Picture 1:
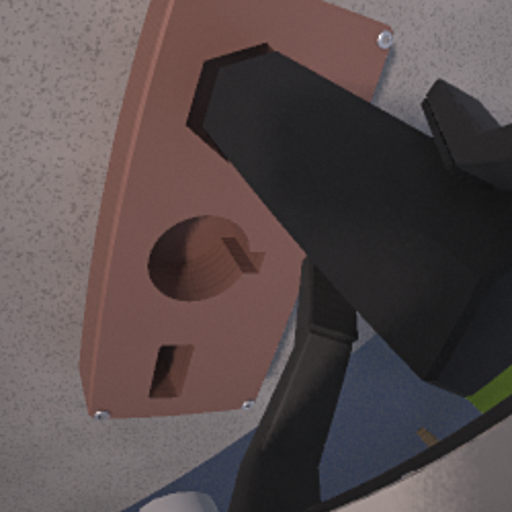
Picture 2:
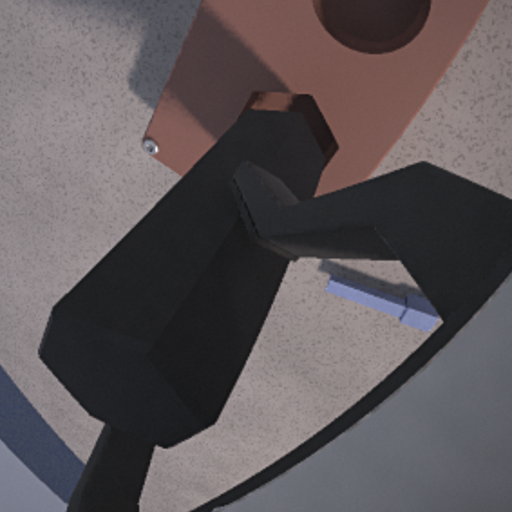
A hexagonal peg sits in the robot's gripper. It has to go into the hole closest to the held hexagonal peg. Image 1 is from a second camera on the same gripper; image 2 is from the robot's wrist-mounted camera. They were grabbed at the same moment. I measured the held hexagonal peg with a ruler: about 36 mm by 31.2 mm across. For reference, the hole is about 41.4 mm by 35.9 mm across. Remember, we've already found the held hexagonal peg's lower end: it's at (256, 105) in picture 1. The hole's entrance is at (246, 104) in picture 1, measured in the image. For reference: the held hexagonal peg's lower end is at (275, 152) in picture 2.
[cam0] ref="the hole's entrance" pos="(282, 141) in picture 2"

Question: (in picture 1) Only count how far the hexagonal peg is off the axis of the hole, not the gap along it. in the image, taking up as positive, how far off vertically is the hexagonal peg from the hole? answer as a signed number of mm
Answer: +1.7 mm

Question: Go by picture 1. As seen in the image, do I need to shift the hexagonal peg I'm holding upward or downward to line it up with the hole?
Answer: downward
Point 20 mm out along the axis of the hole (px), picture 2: (268, 165)
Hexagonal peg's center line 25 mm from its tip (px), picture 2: (254, 186)
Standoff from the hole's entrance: 6.6 mm
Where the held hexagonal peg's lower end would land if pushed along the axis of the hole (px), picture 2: (279, 145)
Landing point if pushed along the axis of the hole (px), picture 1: (248, 99)

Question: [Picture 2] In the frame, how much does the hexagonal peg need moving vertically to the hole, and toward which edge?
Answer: 1.7 mm, toward the top edge

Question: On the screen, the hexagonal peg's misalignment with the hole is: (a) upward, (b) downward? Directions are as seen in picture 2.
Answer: (b) downward
